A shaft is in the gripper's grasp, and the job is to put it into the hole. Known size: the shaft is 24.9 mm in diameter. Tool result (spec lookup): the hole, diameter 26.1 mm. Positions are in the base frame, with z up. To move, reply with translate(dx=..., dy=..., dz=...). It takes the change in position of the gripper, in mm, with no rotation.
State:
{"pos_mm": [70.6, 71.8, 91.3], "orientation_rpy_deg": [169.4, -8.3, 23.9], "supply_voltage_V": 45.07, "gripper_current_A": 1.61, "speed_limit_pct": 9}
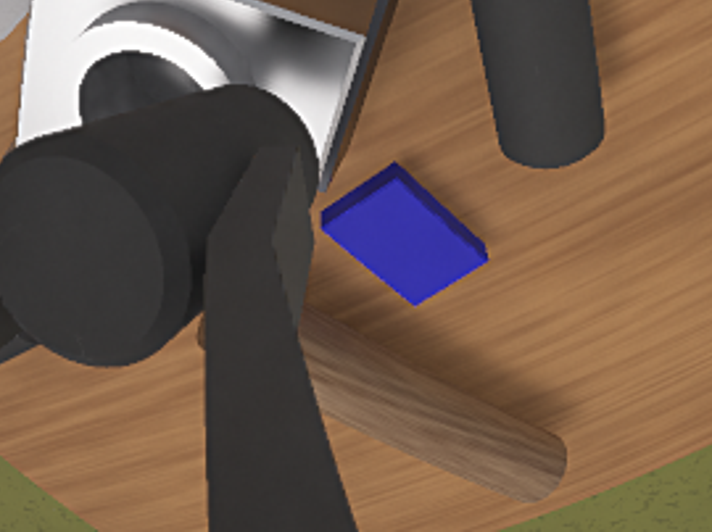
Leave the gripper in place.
translate(dx=0.0, dy=0.0, dz=0.0)
